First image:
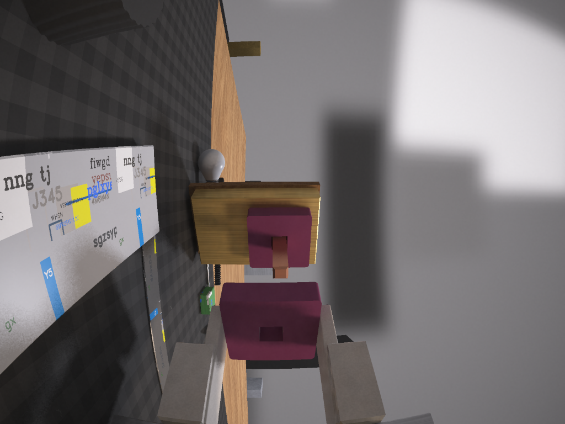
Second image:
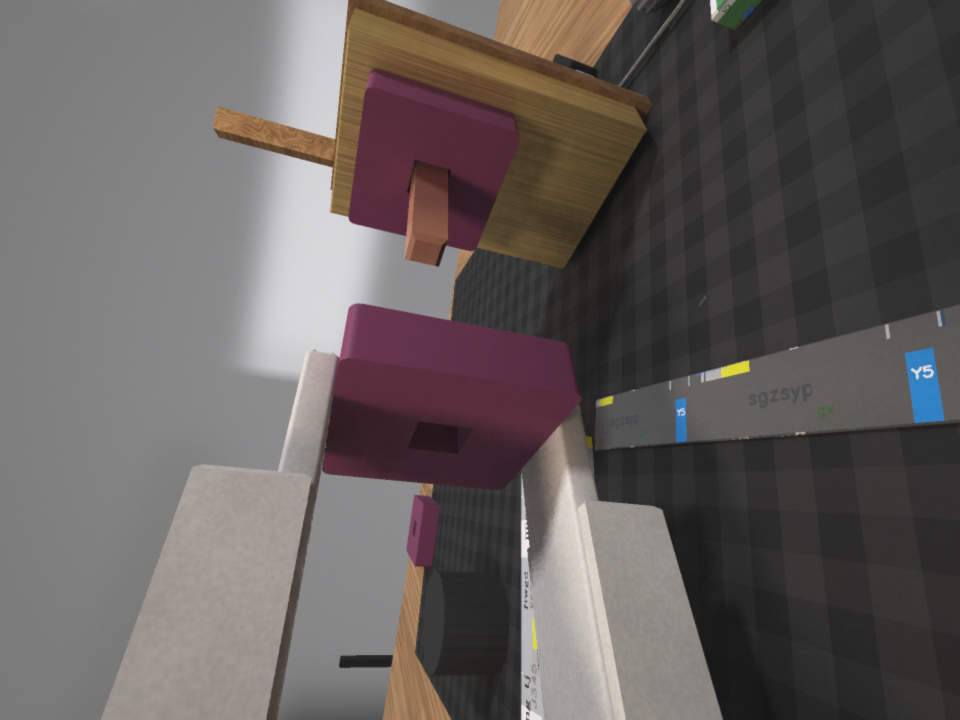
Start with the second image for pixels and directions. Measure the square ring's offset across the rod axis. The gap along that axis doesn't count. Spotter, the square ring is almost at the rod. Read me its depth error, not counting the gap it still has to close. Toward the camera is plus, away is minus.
-6 mm

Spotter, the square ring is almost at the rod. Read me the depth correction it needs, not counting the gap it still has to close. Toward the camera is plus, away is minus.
+6 mm

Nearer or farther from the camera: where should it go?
nearer

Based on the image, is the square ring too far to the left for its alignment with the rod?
No
